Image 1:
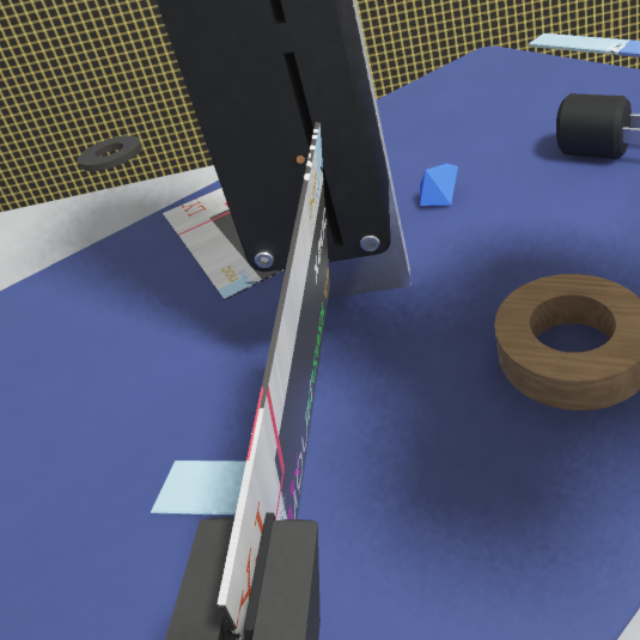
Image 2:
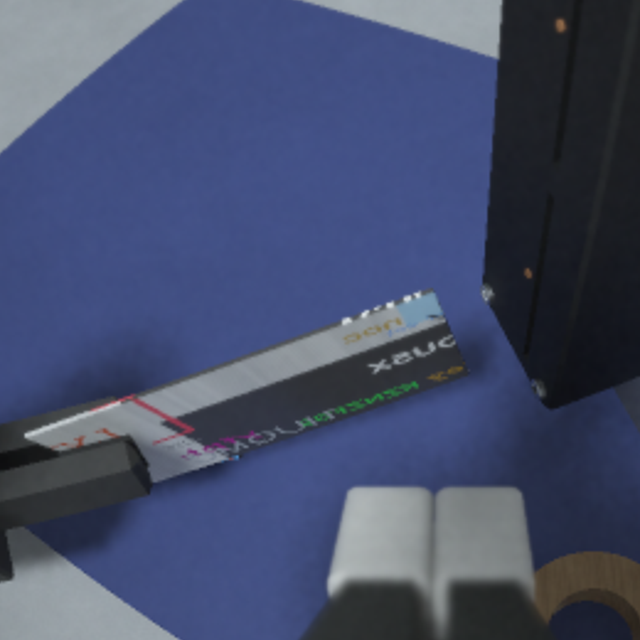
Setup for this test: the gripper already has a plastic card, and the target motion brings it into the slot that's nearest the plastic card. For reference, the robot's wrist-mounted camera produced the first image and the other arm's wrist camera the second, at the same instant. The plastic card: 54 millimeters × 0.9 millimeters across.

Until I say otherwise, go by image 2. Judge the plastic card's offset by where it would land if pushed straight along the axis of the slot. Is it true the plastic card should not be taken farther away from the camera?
Yes
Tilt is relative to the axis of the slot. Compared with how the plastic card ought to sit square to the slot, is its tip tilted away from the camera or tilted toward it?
Toward it
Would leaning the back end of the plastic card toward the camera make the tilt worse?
No
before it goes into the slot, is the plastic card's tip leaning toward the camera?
yes
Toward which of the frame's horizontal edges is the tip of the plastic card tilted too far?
Toward the top edge
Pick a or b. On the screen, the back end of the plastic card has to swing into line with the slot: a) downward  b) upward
b
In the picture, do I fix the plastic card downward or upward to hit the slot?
Fix it upward in the picture.
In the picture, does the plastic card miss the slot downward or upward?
It misses downward in the picture.
